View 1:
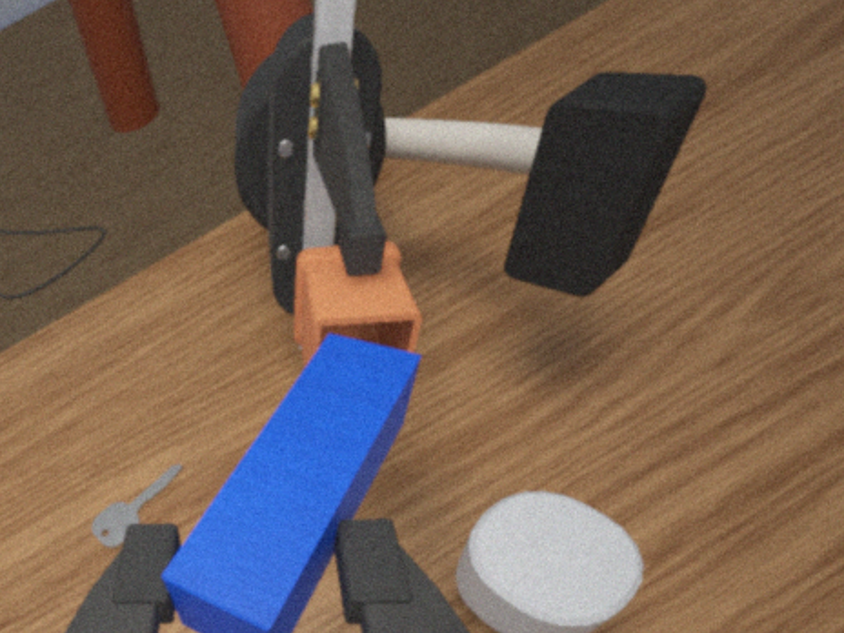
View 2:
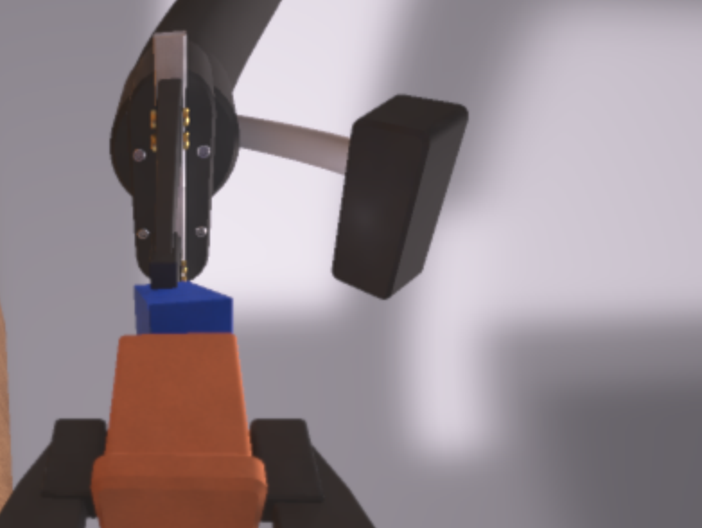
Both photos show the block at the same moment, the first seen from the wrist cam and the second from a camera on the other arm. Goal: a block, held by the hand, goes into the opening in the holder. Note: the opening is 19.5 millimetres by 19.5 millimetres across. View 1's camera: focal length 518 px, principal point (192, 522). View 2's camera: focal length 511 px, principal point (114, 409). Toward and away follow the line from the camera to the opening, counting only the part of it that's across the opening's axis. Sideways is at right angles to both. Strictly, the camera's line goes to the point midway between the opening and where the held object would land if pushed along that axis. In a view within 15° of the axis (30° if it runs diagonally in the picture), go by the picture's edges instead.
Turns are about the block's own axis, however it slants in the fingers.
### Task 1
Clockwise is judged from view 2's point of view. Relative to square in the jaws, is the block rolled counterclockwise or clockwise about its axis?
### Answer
clockwise
